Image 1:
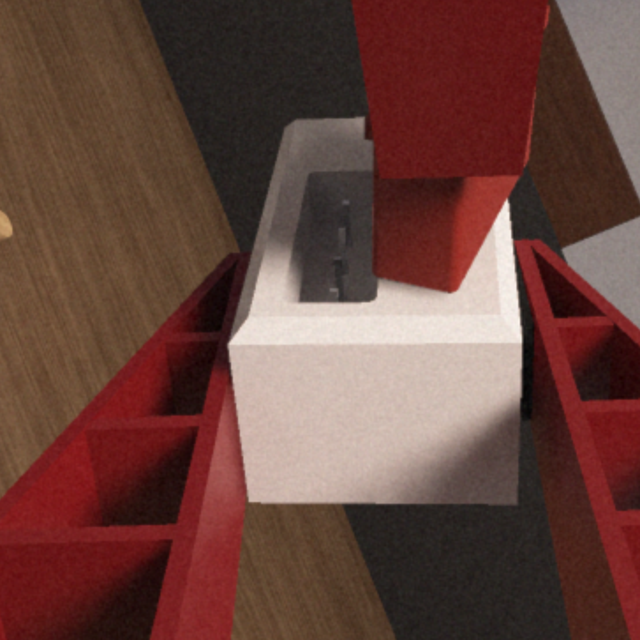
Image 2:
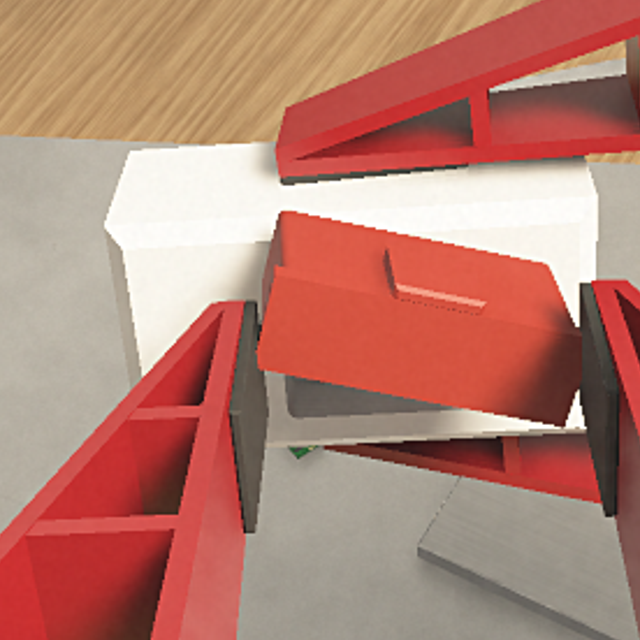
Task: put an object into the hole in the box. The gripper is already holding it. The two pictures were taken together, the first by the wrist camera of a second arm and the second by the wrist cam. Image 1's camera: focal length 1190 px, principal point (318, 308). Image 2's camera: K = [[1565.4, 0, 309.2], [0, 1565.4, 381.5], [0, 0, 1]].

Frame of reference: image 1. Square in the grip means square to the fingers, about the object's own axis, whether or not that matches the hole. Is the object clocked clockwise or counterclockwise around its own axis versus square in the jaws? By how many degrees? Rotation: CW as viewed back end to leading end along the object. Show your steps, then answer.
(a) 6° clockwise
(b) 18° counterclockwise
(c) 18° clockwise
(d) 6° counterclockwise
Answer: Across its leading end, its midline runs from (415, 205) to (496, 221)
Square in the fingers, that would run from (413, 212) to (497, 214)
So it's rolled about 18° clockwise
Answer: c

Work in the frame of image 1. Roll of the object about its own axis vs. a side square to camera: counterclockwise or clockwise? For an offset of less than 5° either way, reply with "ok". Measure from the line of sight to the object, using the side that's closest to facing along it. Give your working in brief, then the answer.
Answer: Across its leading end, its midline runs from (415, 205) to (496, 221)
Square to the camera, that would run from (413, 211) to (497, 215)
So it's rolled about 16° clockwise
Answer: Clockwise

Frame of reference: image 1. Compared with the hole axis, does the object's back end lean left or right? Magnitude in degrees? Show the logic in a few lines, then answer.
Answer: Leading end at (455, 213)
10 mm back along its center line: (460, 125)
If it were straight, that would be at (454, 122)
The difference has a component of 5.1 px right
At about 10.4 px/mm, that's 5.1 / 10.4 = 0.5 mm
Its back end leans asin(0.5 / 10) = 3° that way, so its leading end points left
Answer: 3° right

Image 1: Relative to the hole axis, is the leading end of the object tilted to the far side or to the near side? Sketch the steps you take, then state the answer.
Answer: If it were straight, the object would be seen about 62° from end-on
It's seen about 57° from end-on
Its back end leans 62 - 57 = 5° to the near side, so its leading end points to the far side
Answer: Far side

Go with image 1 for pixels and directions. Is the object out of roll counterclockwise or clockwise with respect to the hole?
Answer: Clockwise

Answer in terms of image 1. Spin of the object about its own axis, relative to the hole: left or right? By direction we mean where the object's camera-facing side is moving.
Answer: Left

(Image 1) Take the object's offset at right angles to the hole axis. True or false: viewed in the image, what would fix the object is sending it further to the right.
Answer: False

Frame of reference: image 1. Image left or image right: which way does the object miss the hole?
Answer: Image right
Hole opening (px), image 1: (339, 230)
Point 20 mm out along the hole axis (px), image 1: (326, 43)
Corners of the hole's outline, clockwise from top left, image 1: (308, 171), (387, 169), (376, 302), (281, 303)
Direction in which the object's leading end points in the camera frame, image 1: [0.02, 0.79, 0.61]
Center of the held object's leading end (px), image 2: (406, 275)
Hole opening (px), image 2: (419, 374)
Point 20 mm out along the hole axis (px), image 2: (425, 486)
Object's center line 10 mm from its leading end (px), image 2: (416, 319)
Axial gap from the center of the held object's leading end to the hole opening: 1.3 mm
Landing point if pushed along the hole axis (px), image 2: (405, 269)
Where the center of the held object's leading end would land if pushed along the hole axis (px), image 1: (455, 224)

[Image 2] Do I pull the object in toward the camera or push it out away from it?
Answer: Push it out away from the camera, 11.9 mm.

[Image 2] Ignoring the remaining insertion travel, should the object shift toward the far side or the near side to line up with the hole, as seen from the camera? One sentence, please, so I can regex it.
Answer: It should shift toward the far side.

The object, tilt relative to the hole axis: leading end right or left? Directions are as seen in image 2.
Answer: Left
